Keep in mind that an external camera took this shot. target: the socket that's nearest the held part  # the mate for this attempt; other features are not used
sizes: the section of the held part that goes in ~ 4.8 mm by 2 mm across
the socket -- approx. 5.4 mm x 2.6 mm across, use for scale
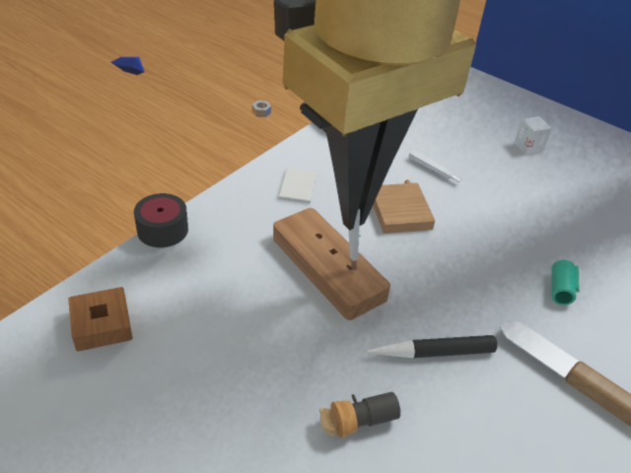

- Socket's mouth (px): [349, 267]
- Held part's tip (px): [353, 268]
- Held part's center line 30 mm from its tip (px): [353, 235]
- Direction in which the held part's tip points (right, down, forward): [0.04, 0.79, 0.62]
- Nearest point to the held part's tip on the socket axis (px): [349, 265]
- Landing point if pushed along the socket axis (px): [353, 270]
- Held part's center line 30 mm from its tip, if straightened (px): [358, 237]

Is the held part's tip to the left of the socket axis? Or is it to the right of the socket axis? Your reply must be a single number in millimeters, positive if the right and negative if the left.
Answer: +3.3

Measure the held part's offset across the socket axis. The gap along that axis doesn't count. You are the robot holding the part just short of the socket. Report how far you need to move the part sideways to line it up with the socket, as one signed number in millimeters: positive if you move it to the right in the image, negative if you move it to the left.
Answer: -3.3 mm

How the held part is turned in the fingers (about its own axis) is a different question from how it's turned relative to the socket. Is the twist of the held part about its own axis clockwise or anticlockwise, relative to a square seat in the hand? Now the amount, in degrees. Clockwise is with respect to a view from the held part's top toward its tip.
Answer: Unclear from this view: somewhere between 39° clockwise and 10° anticlockwise. A closer look or another angle would help.

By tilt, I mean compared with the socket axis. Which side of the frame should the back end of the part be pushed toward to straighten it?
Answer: Right

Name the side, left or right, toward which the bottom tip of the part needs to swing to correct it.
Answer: left

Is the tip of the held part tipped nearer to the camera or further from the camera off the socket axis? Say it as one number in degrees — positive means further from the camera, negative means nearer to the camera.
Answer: -4

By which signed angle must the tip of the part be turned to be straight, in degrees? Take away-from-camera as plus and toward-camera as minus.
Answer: +4°

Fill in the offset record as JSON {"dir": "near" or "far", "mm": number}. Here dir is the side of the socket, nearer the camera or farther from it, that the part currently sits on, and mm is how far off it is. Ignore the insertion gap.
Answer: {"dir": "near", "mm": 2.1}

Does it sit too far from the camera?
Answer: No.

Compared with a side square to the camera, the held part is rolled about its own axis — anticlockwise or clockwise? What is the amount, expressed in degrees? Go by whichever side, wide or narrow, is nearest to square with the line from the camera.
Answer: Unclear from this view: probably between 9° clockwise and 40° anticlockwise. I'd look again from closer, or from another side.

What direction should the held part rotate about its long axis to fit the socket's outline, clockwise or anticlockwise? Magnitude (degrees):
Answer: Can't tell exactly from this view: somewhere between 29° clockwise and 21° anticlockwise. I'd look again from closer, or from another side.
